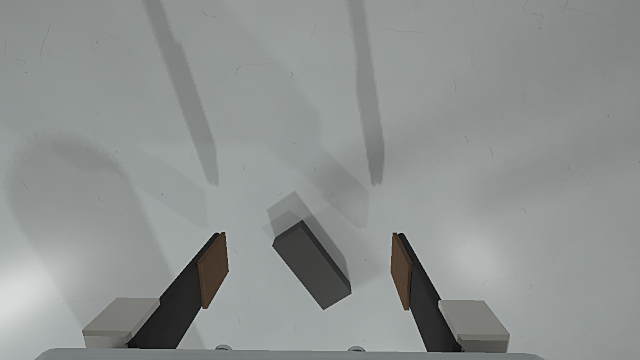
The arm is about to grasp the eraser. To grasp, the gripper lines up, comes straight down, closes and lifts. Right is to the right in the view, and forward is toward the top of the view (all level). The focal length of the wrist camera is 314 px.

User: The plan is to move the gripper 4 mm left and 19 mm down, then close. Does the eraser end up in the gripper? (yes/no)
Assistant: yes

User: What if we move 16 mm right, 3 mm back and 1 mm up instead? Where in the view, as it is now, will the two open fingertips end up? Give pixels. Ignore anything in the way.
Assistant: (258, 258) and (423, 259)

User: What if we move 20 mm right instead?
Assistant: (265, 252) and (430, 252)

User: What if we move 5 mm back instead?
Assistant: (228, 260) and (390, 261)

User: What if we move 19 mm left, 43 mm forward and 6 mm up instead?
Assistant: (174, 171) and (356, 170)

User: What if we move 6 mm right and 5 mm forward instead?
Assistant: (237, 242) and (402, 243)
